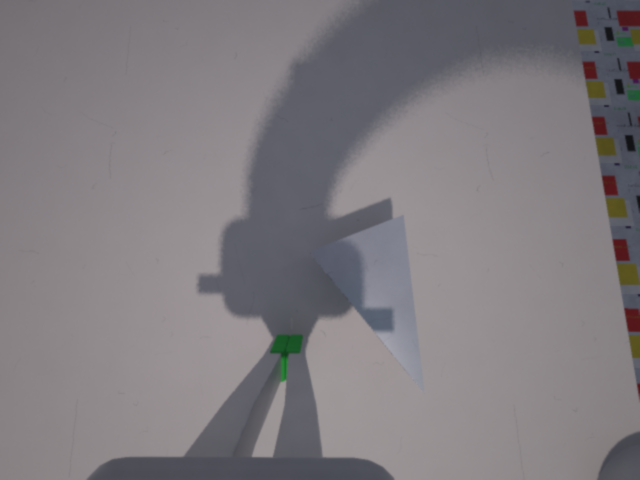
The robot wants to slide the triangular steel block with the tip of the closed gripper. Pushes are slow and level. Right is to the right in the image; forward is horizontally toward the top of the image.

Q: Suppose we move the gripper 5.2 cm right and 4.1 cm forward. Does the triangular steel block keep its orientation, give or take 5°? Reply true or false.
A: true

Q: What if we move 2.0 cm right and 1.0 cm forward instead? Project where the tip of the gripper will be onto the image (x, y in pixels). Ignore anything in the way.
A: (319, 332)
